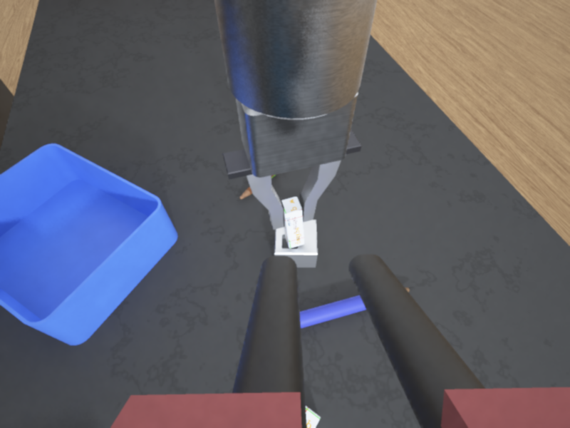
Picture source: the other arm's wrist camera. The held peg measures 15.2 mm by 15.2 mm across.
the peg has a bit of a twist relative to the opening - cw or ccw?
ccw
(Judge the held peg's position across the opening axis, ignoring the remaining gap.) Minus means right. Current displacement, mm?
-5 mm
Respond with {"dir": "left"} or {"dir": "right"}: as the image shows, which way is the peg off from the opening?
{"dir": "right"}
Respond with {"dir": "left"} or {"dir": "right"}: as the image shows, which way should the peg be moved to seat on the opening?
{"dir": "left"}
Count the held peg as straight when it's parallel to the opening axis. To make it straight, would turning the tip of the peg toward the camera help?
No
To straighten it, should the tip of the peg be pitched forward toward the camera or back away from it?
The tip should be pitched back away from the camera.
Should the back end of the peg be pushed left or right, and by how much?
Right, 5°
